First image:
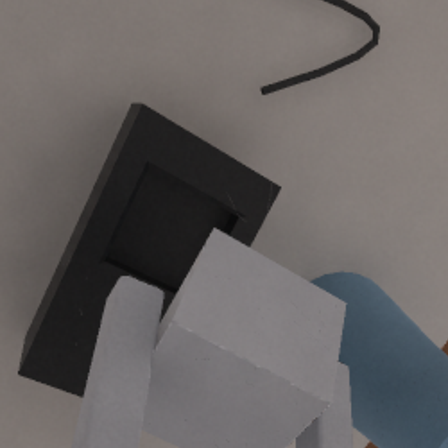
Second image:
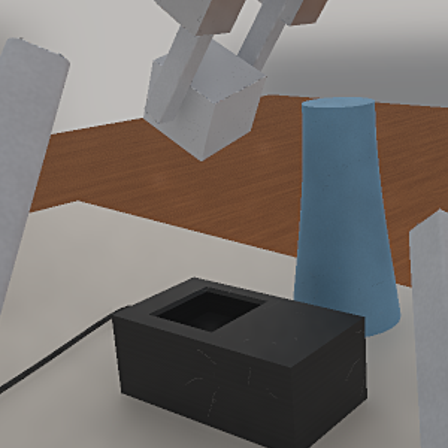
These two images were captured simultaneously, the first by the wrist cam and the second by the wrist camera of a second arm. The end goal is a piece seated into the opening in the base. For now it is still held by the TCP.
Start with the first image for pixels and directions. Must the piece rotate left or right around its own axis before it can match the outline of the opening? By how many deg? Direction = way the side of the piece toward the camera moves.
2.7° right

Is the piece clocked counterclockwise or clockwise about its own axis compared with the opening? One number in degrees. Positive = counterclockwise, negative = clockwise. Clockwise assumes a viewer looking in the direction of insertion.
2.7

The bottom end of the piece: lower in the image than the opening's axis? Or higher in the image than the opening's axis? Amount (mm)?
1.1 mm lower

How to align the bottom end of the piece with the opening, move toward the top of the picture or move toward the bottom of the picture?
up

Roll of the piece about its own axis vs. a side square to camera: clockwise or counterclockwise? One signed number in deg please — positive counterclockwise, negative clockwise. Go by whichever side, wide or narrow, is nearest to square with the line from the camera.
-13.5

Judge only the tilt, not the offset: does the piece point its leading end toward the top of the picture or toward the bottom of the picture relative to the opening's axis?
up

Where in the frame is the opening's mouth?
(173, 239)

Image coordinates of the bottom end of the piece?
(248, 313)

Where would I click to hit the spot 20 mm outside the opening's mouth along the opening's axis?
(183, 252)

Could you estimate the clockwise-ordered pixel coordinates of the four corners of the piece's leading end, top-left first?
(214, 226), (346, 302), (275, 384), (159, 324)

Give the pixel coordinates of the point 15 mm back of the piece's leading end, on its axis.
(233, 358)

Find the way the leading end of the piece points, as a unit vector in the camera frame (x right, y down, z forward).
[0.17, -0.70, 0.69]

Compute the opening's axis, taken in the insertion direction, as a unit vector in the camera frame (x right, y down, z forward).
[-0.29, -0.39, 0.87]

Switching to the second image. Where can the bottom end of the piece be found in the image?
(197, 125)

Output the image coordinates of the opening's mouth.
(208, 307)

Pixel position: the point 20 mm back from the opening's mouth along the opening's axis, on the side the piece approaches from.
(205, 265)

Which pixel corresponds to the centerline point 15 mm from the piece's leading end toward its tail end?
(204, 97)

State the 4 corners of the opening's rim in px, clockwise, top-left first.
(153, 313), (206, 288), (263, 301), (211, 330)

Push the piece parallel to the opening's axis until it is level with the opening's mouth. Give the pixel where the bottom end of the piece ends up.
(213, 303)

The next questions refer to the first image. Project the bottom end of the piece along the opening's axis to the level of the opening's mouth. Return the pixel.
(188, 242)
